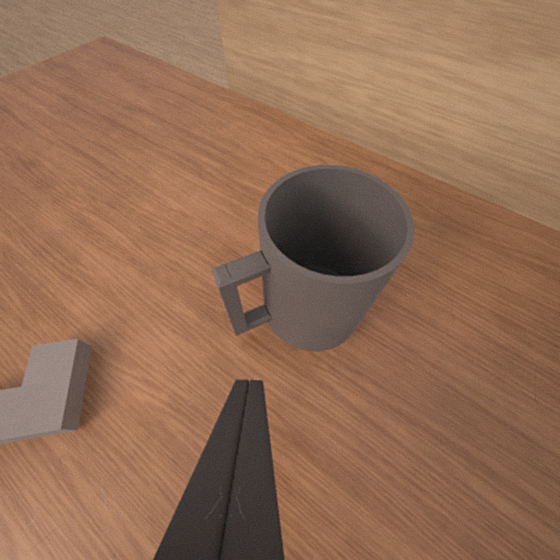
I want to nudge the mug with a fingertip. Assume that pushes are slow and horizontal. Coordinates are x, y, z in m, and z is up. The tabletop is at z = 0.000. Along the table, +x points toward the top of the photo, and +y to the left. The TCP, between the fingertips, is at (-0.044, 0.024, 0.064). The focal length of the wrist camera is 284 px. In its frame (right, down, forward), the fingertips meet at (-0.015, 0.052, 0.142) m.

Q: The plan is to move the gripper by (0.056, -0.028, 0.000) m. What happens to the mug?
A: It slides along with almost no turn.

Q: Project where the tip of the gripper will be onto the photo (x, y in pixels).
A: (301, 287)

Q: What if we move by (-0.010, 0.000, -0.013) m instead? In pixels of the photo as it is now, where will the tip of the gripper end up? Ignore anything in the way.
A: (250, 410)

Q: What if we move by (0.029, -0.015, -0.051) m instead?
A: (278, 354)

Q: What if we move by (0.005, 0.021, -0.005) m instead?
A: (209, 376)

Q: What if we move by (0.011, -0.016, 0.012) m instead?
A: (281, 356)
